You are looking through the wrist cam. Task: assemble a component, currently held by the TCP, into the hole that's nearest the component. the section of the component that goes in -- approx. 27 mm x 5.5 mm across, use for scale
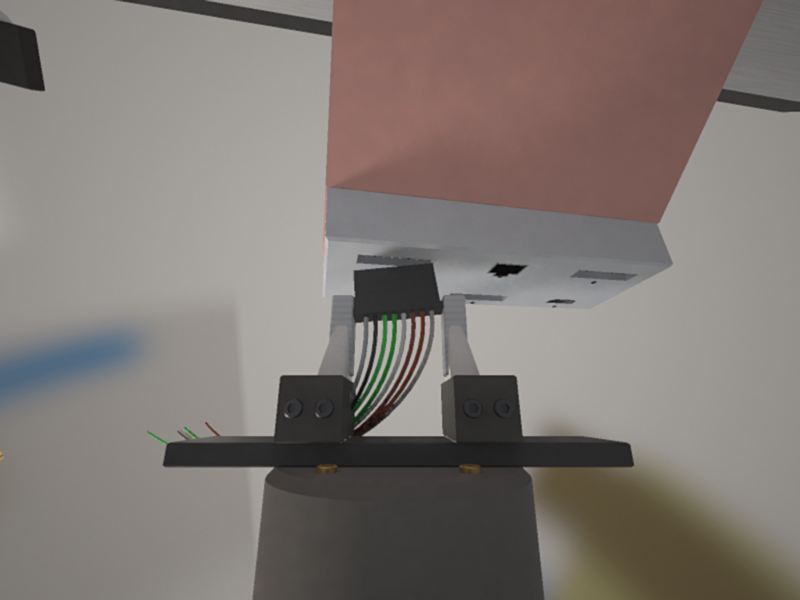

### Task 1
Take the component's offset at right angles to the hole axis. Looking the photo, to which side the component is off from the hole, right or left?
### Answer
Left

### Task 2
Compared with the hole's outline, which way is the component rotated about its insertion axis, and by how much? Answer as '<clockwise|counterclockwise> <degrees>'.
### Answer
counterclockwise 12

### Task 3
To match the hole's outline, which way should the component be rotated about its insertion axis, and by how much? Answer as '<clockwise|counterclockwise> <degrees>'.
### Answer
clockwise 12

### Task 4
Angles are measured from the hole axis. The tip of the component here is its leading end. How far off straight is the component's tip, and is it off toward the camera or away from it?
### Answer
8°, away from the camera

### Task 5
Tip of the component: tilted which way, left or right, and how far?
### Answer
4° to the left

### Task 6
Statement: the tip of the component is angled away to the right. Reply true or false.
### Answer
false

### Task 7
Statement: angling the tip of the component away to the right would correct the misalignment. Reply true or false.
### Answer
true
